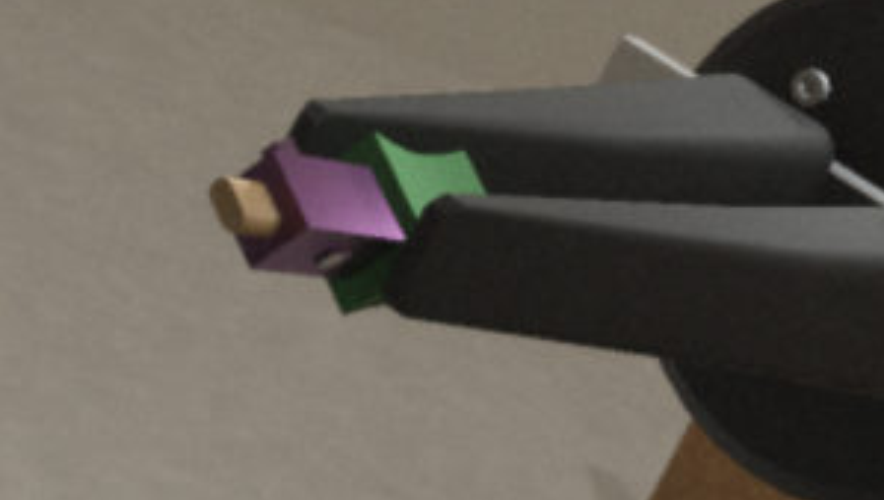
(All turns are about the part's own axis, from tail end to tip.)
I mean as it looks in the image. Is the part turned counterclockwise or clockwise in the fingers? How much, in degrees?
clockwise, 27 degrees
